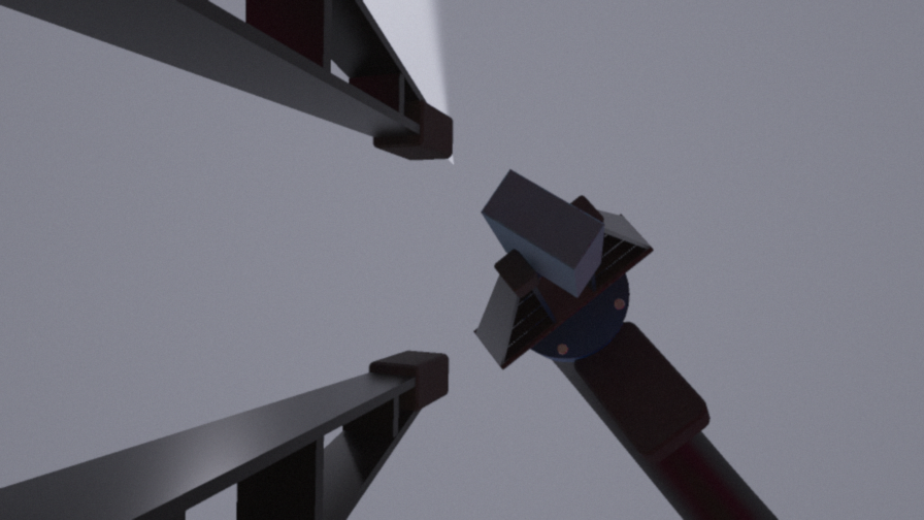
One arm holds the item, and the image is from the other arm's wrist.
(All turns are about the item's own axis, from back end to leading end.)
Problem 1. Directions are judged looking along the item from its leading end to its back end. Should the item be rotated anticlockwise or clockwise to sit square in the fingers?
clockwise
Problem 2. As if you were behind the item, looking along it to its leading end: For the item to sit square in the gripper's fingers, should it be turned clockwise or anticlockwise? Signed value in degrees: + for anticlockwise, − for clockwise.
+18
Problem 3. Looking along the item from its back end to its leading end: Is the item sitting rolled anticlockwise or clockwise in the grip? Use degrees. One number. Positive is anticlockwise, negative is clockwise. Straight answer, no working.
-18
